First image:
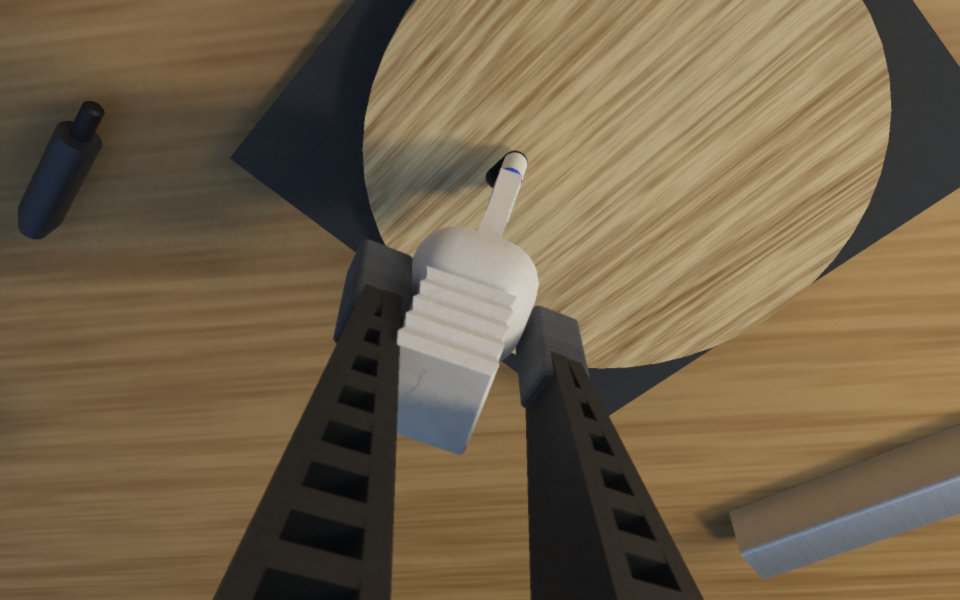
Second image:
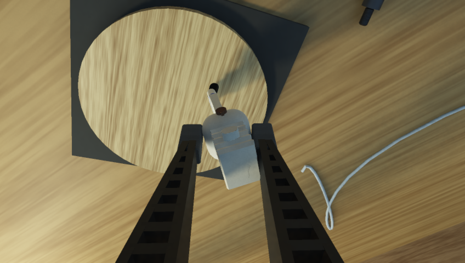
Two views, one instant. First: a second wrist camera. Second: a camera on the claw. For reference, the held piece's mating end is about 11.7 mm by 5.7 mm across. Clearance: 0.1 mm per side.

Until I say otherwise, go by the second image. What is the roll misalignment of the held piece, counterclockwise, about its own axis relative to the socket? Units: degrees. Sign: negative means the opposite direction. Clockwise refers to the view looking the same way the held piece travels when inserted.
28.2
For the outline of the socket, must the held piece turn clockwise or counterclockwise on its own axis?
clockwise
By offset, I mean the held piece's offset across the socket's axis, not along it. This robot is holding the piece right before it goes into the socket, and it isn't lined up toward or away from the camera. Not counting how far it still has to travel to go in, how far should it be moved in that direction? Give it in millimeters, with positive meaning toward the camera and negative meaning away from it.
+2 mm
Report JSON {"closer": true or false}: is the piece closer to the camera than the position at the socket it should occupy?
{"closer": false}
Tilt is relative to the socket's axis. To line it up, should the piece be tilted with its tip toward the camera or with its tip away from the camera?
Tilt it 4.3° with its tip toward the camera.
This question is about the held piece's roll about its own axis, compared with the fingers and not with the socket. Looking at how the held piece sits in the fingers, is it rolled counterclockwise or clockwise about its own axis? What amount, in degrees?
11.6° counterclockwise
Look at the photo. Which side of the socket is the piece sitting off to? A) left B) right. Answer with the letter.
A
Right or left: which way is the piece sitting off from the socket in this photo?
left
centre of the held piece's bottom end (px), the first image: (512, 172)
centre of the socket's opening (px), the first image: (506, 170)
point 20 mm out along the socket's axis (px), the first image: (504, 210)
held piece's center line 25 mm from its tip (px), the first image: (493, 225)
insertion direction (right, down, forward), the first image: [0.04, -0.60, 0.80]
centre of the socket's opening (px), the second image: (213, 91)
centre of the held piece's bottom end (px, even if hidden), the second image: (212, 96)
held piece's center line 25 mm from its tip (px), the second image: (218, 112)
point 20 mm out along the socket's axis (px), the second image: (213, 105)
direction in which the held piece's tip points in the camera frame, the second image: [-0.22, -0.49, 0.84]
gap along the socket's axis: 4 mm
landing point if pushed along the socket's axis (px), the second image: (212, 93)
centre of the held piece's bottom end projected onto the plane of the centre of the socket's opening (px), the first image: (512, 165)
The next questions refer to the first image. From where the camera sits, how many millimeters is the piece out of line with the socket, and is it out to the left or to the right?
1 mm, to the right
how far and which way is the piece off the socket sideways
1 mm right
